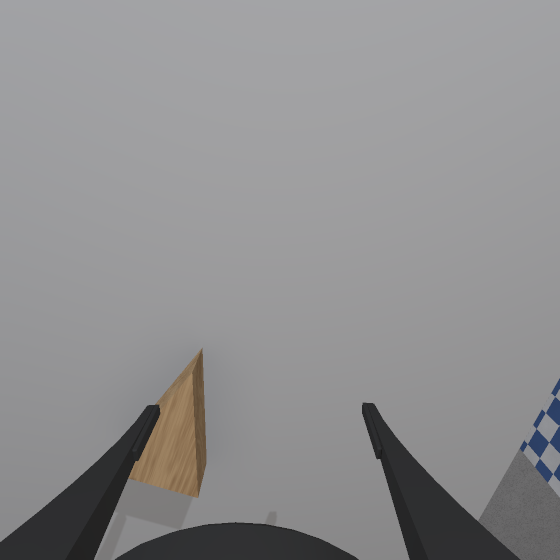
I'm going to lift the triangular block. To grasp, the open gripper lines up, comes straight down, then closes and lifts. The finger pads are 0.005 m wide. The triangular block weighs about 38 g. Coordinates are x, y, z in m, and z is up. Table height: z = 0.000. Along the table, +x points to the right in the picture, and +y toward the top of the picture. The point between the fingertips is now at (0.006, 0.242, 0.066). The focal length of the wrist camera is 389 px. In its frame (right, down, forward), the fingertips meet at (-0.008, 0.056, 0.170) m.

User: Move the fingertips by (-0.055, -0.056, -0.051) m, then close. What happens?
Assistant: It's held firmly, and lifts cleanly.
